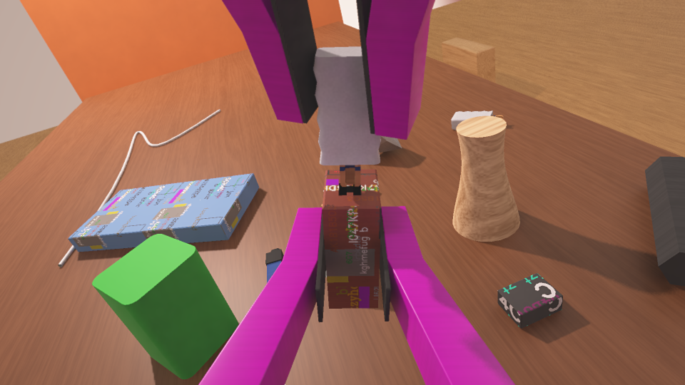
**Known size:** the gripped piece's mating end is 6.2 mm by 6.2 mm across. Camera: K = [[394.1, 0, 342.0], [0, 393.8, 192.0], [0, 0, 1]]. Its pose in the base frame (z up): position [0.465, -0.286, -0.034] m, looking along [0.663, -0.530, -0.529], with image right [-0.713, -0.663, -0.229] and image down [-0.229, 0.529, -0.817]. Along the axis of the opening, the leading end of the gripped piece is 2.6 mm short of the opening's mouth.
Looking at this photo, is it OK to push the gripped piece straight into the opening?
Yes. It's lined up and straight, so push it straight in.

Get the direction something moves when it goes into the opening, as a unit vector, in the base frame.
[0.16, 0.13, -0.98]

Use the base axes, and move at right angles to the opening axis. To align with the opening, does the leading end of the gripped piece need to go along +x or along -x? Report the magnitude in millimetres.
0.1 mm +x

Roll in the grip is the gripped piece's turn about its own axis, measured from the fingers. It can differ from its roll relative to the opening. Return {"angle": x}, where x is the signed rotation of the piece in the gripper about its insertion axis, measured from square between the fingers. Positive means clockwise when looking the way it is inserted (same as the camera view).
{"angle": -23}

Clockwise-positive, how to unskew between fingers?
+23°
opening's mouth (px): x=349, y=189
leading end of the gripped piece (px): x=350, y=182
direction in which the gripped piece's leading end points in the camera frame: [0.03, 0.83, 0.55]
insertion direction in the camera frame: [0.03, 0.83, 0.56]
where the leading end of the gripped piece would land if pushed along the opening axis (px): x=350, y=189
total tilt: 0°
